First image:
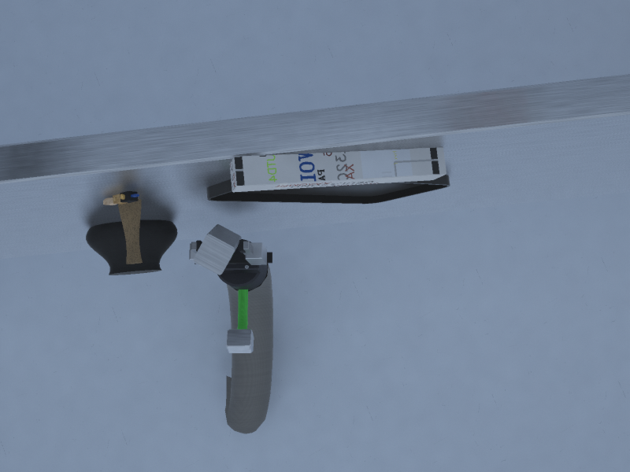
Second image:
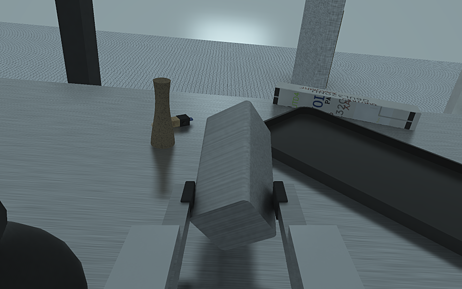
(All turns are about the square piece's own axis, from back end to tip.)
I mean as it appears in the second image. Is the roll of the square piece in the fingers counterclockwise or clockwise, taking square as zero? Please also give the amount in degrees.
30° counterclockwise
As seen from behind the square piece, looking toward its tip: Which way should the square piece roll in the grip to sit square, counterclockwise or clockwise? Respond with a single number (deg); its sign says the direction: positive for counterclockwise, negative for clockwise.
-30
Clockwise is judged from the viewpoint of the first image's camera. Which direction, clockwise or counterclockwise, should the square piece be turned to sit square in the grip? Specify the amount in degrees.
30° counterclockwise
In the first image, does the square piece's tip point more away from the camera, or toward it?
Toward
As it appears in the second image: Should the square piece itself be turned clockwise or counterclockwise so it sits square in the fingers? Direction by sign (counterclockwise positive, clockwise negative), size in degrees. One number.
-30
